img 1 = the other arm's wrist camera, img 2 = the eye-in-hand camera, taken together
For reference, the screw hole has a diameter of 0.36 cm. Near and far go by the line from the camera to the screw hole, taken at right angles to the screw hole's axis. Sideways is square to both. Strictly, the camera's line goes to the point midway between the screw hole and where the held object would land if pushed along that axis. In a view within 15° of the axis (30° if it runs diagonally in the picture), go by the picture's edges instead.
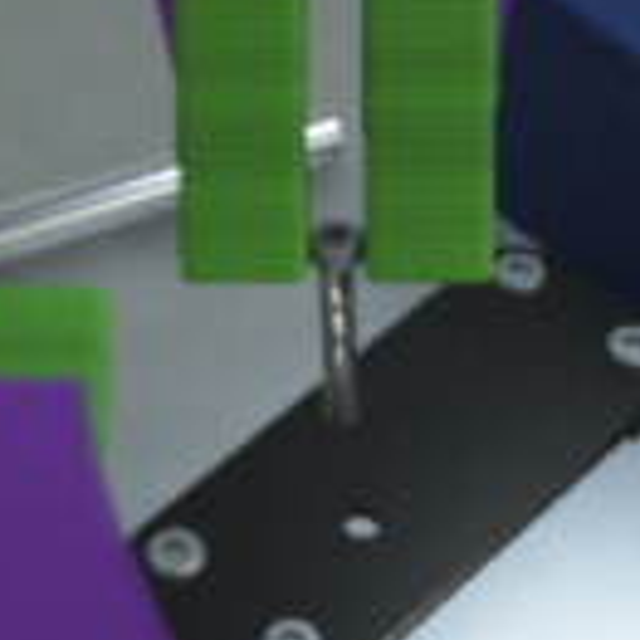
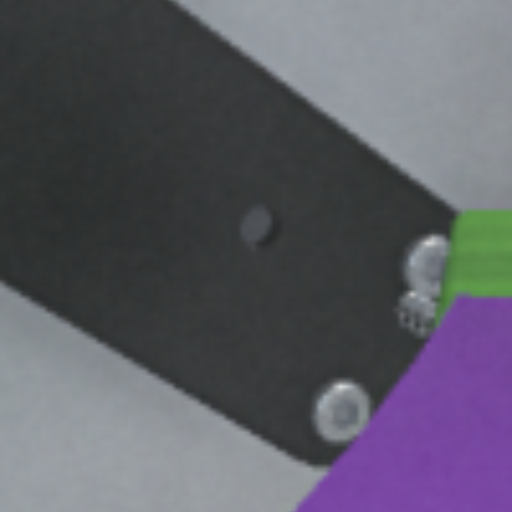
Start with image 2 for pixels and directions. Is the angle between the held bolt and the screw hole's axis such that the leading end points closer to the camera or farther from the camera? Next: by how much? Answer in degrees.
Can't tell exactly from this view: probably between 22 degrees closer and 11 degrees farther. I'd look again from closer, or from another side.

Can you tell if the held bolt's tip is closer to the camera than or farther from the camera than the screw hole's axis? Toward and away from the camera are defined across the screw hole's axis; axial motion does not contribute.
farther

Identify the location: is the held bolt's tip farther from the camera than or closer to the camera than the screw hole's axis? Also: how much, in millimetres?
4.1 mm farther

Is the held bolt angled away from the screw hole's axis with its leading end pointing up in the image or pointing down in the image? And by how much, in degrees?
Hard to tell from this view: somewhere between 18 degrees up and 12 degrees down. A closer look or another angle would help.

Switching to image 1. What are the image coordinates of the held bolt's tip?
[341, 411]

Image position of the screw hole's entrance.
[361, 521]

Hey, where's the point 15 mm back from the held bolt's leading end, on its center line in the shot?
[336, 282]

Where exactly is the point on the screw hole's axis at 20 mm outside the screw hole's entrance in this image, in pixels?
[374, 382]

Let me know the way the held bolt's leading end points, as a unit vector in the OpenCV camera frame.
[0.10, 0.73, 0.68]

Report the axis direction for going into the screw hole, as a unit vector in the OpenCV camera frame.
[0.03, 0.66, 0.75]

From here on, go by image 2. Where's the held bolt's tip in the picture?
[413, 308]

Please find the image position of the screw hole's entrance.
[261, 227]

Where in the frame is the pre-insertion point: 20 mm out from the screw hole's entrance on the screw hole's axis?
[378, 282]

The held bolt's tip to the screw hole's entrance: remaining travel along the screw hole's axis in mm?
19.5 mm

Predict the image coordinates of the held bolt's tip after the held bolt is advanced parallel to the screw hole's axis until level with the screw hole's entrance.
[297, 253]

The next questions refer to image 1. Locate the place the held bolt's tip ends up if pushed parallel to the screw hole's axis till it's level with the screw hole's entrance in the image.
[331, 546]
